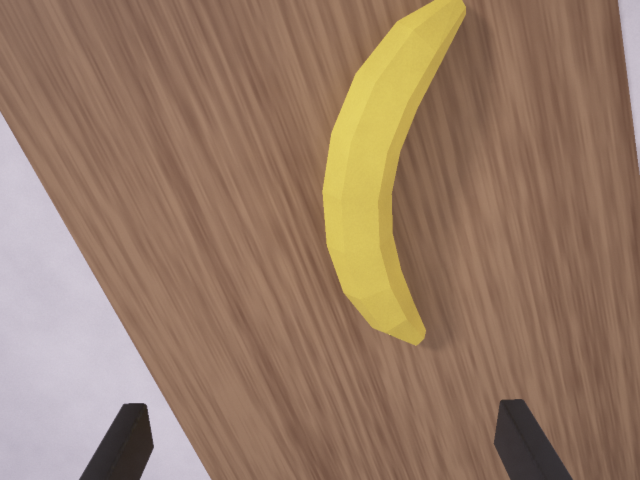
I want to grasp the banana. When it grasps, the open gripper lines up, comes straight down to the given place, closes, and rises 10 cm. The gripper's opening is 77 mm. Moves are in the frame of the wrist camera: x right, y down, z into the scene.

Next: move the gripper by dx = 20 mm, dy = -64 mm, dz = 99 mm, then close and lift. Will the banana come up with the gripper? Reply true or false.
true

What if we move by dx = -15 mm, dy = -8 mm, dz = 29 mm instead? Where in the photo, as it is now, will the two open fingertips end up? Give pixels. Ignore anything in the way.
(134, 359) and (404, 356)

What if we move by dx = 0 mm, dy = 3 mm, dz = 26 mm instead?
(185, 400) and (461, 397)
